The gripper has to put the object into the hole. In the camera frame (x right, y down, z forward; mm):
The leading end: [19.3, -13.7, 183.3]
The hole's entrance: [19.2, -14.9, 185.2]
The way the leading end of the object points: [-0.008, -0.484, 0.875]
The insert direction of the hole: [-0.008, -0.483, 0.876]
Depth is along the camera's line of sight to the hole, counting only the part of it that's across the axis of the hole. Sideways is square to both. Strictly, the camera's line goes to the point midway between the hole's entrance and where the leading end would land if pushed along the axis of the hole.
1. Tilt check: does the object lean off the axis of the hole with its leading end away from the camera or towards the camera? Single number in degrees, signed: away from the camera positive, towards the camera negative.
0.0

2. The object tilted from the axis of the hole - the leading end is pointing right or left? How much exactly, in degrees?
0.0°

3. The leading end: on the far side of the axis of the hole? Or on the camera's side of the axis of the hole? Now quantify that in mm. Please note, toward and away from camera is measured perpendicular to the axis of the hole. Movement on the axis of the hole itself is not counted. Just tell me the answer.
0.1 mm to the far side
